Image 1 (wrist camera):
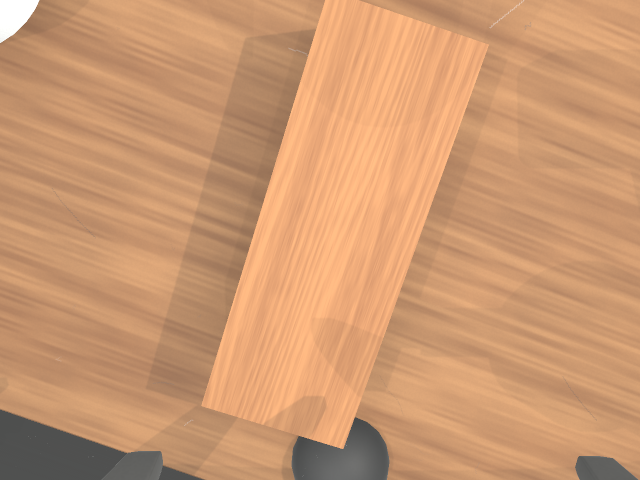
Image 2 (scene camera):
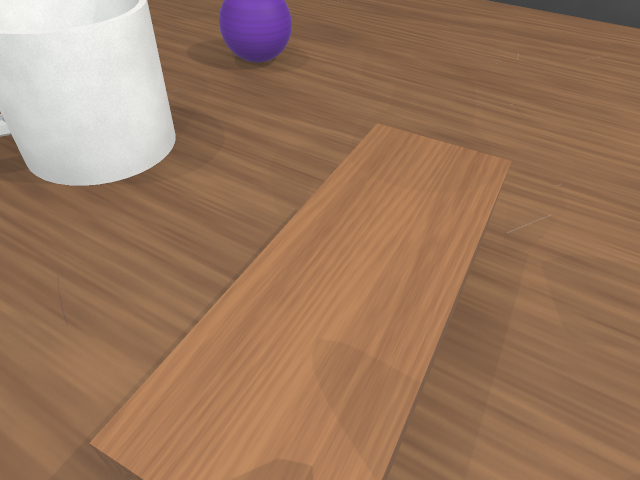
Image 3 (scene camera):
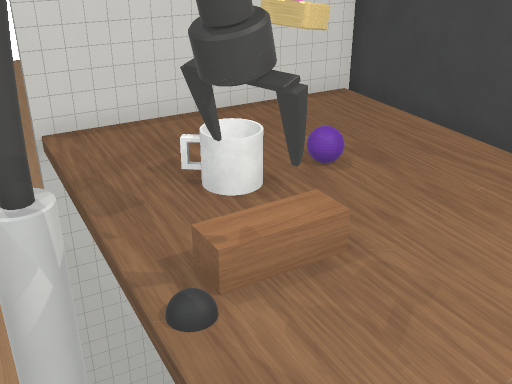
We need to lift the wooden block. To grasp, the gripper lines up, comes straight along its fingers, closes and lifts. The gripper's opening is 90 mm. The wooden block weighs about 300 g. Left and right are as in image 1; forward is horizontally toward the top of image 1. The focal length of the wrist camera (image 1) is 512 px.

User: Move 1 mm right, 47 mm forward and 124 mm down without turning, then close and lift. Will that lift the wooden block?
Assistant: Yes

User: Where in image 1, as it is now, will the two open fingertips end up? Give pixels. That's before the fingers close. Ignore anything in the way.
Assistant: (246, 196) and (450, 198)

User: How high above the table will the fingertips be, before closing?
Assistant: 14 mm

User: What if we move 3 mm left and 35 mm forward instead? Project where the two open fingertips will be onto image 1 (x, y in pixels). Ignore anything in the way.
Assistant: (138, 301) and (575, 305)

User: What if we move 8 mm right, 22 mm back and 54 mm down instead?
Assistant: (241, 422) and (516, 425)

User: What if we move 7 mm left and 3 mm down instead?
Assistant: (134, 446) and (535, 451)

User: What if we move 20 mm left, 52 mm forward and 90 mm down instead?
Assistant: (178, 190) and (418, 192)

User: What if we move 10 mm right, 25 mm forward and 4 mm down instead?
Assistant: (207, 341) and (622, 345)

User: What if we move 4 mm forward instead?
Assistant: (161, 440) and (578, 445)
